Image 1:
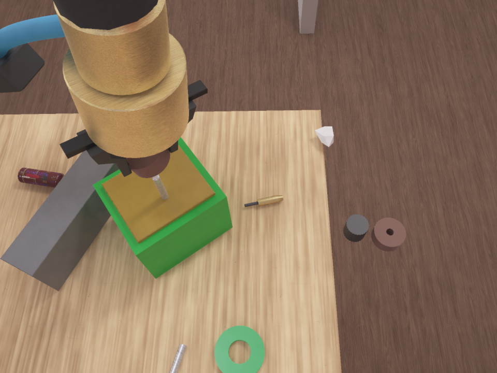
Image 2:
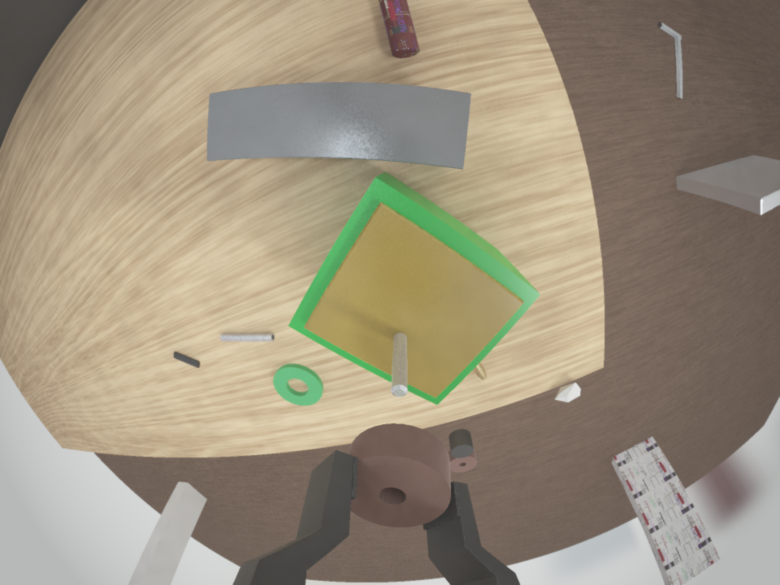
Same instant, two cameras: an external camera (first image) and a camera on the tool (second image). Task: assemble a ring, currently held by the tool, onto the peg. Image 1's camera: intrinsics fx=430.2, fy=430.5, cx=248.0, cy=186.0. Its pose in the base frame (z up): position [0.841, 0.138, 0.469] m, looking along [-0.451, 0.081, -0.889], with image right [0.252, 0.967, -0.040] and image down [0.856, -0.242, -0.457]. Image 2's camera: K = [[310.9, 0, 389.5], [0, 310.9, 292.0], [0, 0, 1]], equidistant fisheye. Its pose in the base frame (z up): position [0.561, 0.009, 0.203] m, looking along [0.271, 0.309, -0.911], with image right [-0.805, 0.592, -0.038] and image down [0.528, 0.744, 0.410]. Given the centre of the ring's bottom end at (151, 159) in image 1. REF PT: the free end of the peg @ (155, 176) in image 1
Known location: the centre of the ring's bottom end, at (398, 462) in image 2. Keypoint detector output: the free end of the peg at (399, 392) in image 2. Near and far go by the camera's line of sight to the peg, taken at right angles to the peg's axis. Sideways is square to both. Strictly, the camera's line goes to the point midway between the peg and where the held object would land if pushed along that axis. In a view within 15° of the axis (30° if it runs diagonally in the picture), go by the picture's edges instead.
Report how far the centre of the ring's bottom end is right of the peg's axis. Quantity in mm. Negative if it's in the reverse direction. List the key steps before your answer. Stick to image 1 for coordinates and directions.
Leading end at (151, 159), peg at (155, 176)
Gap along the axis ≈ 34.6 mm
Pushed straight on, it lands at (159, 177)
Its miss has a component of 3.5 px right
Scale that way ≈ 1.03 px/mm
Offset = 3.5 / 1.03 = 3.4 mm
=> 3.4
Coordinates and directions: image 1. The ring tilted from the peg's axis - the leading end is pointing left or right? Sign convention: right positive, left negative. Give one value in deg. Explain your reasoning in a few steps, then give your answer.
Leading end at (151, 159)
10 mm back along its center line: (146, 154)
If it were straight, that would be at (148, 154)
The difference has a component of 2.4 px left
At about 1.14 px/mm, that's 2.4 / 1.14 = 2.1 mm
Its rear end leans asin(2.1 / 10) = 12° that way, so its leading end points right
=> 12
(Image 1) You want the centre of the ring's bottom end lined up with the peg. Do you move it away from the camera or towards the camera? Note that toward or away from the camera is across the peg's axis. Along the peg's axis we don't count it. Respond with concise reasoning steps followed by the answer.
Image 1: leading end at (151, 159), peg at (155, 176)
Image 2: leading end at (398, 462), peg at (399, 392)
Let g be the gap along the axis, d the offset away from image 1's camera, and s the offset to the right in image 1
s ≈ 3.4 mm
In image 1 it looks 15.4 mm out along the axis: 0.53 g + 0.85 d - 0.01 s = 15.4
In image 2 it looks 26.9 mm out along the axis: 0.68 g - 0.55 d + 0.48 s = 26.9
Solving: g = 34.5 mm, d = -3.3 mm
=> Away
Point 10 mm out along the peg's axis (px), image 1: (152, 171)
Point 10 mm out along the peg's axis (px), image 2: (398, 408)
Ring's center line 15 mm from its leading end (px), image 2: (393, 491)
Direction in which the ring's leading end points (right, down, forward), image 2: [0.13, -0.20, 0.97]
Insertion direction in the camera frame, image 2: [0.04, -0.41, 0.91]
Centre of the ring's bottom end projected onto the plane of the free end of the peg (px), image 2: (399, 400)
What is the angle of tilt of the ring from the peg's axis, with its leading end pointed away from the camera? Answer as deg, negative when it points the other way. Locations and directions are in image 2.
12
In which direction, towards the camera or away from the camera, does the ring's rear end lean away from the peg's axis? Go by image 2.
Towards
